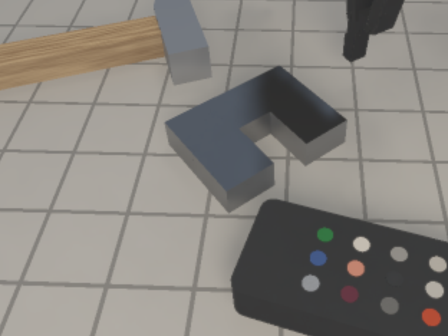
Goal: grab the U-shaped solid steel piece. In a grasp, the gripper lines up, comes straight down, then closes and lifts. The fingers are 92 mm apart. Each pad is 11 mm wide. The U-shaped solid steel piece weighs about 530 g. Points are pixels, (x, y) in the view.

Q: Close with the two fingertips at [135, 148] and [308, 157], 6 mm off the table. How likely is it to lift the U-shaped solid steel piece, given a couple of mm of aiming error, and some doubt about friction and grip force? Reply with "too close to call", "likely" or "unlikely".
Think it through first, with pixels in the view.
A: Way in: a finger hits the U-shaped solid steel piece at [310, 142].
Answer: unlikely
